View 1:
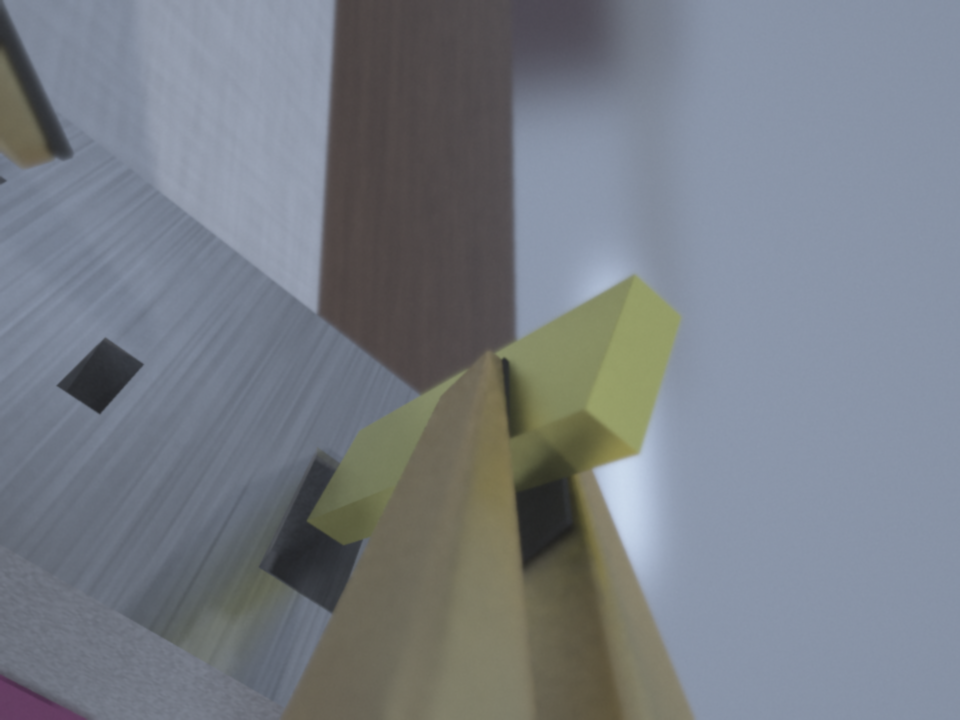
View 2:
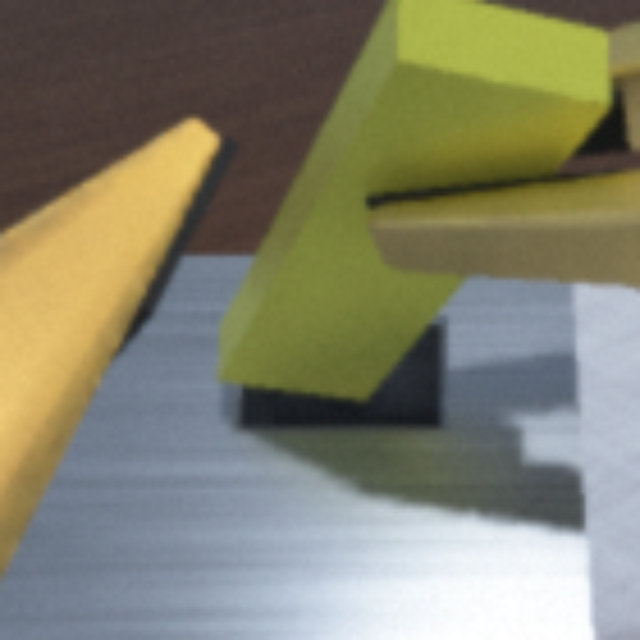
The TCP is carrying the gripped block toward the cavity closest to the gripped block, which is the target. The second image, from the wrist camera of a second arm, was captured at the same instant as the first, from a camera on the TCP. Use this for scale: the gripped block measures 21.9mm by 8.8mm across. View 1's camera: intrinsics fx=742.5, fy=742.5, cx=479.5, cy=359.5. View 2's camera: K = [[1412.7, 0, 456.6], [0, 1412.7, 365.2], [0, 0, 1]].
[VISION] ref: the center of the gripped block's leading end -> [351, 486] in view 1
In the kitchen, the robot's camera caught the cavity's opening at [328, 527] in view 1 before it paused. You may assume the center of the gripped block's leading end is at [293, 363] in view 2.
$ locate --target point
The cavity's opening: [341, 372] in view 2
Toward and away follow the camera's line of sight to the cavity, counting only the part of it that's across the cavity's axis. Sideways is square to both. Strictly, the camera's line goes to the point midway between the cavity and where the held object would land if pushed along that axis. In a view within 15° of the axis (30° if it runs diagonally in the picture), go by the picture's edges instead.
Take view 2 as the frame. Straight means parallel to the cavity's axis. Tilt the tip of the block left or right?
Right

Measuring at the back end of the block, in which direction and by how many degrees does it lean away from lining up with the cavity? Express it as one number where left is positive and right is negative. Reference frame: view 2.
-20°

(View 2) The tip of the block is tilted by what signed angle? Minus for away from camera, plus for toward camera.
-5°

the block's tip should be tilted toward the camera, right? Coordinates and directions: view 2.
yes

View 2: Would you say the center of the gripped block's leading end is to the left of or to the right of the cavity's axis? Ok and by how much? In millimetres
6.6 mm left

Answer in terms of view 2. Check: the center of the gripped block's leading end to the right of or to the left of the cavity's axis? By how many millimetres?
6.6 mm left
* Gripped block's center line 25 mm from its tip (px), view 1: [411, 459]
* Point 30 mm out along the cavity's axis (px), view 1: [421, 456]
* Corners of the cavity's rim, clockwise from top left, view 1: [319, 452], [380, 496], [339, 612], [265, 565]
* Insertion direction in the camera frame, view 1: [-0.66, 0.54, 0.52]
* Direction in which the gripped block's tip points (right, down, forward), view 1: [-0.55, 0.32, 0.77]
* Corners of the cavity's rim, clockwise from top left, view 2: [244, 323], [441, 321], [442, 424], [238, 425]
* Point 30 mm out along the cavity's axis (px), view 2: [325, 277]
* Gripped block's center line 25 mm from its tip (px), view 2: [342, 289]
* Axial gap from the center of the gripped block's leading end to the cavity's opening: 6.5 mm
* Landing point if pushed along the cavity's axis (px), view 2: [298, 381]
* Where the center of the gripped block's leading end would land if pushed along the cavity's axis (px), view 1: [333, 500]
